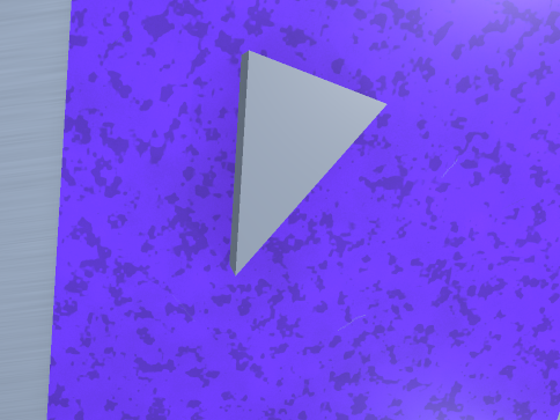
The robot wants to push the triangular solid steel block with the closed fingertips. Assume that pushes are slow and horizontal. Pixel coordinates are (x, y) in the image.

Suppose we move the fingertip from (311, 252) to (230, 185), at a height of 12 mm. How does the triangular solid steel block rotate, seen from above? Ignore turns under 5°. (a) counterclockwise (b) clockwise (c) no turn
b
